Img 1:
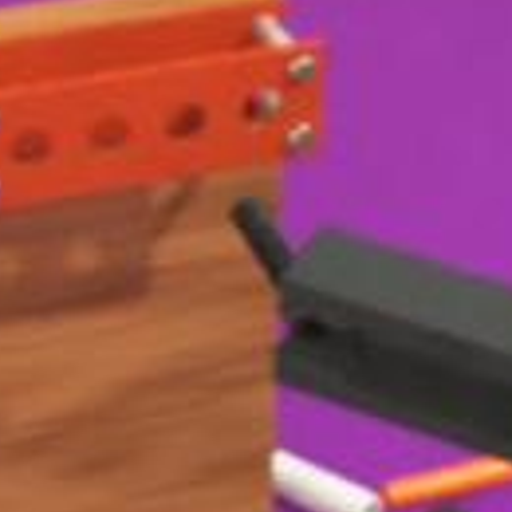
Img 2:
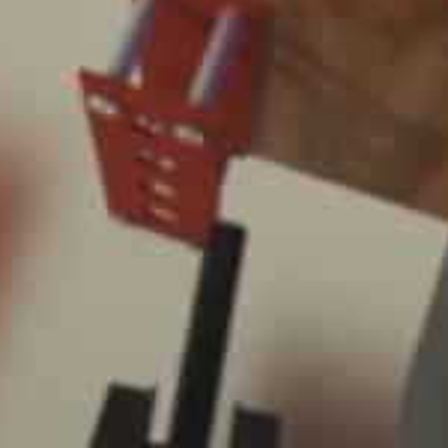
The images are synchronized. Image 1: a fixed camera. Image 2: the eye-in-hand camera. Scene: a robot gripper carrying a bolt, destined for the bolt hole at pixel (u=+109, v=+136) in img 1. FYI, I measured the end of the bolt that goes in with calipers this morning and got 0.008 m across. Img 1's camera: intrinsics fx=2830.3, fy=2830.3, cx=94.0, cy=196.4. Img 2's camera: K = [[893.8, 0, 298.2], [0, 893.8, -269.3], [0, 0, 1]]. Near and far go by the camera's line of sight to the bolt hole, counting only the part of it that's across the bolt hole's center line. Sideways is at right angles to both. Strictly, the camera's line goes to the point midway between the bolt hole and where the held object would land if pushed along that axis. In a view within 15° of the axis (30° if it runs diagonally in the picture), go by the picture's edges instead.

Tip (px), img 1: (246, 209)
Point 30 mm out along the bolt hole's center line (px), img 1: (158, 200)
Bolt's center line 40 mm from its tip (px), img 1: (318, 321)
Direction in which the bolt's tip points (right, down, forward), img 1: [-0.33, -0.57, 0.75]
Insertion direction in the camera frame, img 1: [-0.32, -0.46, 0.83]
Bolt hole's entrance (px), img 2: (158, 192)
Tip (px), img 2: (228, 227)
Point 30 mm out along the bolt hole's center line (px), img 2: (98, 353)
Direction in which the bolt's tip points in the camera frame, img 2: [0.14, -0.70, 0.70]
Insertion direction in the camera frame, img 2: [0.28, -0.67, 0.69]
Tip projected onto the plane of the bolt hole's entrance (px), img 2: (244, 175)
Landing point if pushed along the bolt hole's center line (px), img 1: (230, 189)
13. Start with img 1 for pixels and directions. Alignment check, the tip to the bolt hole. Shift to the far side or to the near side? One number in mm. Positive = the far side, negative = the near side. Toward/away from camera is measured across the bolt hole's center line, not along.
-30.3
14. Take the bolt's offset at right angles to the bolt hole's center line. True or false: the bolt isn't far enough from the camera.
False
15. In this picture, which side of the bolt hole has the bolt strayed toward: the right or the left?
It has strayed toward the right.
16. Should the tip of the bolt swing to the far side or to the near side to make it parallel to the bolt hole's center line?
Far side
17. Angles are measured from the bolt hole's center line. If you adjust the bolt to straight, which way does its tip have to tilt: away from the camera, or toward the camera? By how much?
Away from the camera, 7 degrees
